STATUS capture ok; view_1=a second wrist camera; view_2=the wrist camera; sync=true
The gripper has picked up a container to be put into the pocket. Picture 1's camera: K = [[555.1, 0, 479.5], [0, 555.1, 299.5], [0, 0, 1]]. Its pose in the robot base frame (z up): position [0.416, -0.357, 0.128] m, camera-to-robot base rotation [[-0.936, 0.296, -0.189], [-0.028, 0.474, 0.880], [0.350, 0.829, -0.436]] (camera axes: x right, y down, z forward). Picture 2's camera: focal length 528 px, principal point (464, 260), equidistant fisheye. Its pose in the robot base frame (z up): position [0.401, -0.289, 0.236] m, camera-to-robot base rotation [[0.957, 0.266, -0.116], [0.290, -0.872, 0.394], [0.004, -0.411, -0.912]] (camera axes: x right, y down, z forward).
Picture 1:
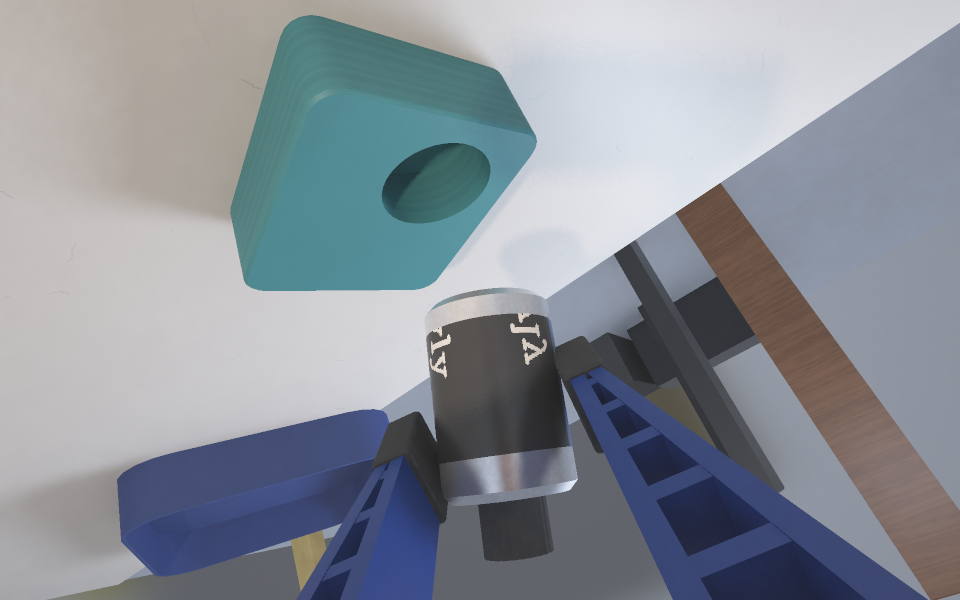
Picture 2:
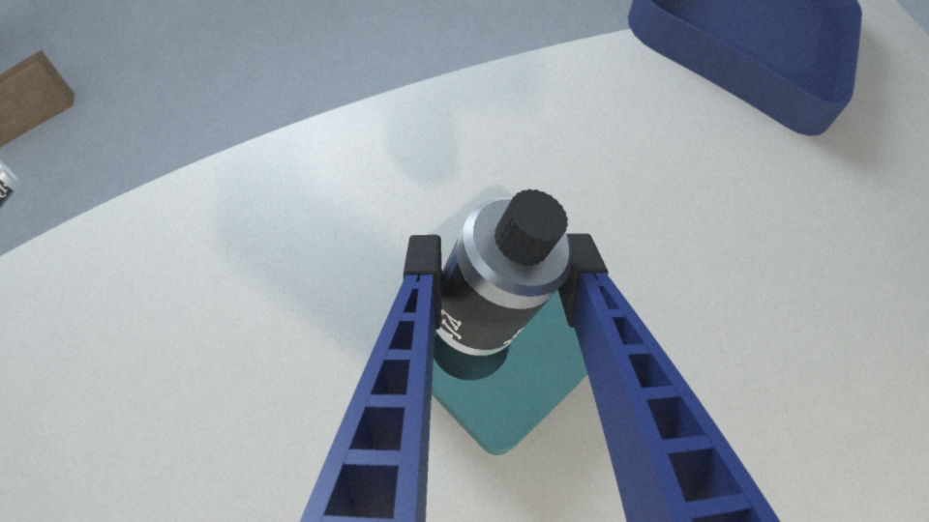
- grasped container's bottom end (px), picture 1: (485, 305)
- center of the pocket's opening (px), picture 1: (437, 186)
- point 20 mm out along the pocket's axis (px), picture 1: (460, 241)
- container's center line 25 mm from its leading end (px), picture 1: (498, 405)
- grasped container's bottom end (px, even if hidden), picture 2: (473, 314)
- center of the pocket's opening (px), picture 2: (470, 341)
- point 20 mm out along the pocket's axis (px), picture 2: (470, 327)
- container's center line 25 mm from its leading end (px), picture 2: (497, 278)
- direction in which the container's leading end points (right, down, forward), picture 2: [-0.27, 0.51, 0.82]
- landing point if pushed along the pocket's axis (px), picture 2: (471, 346)
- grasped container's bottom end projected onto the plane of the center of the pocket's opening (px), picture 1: (433, 183)
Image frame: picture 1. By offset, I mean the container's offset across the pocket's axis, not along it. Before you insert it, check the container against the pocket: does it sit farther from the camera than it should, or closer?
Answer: Closer
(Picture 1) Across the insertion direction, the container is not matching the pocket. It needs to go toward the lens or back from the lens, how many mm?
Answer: Back from the lens, 2.0 mm.
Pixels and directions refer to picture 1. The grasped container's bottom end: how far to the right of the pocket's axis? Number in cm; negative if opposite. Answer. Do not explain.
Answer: -0.07
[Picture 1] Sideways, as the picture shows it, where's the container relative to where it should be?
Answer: Too far left
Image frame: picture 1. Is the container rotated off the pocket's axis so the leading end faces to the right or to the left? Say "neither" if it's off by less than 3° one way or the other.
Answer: right
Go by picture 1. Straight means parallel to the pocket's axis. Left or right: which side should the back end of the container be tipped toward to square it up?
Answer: Right
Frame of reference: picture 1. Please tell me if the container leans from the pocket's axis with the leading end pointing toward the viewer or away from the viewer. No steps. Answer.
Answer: toward
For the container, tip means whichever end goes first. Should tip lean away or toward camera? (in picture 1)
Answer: away
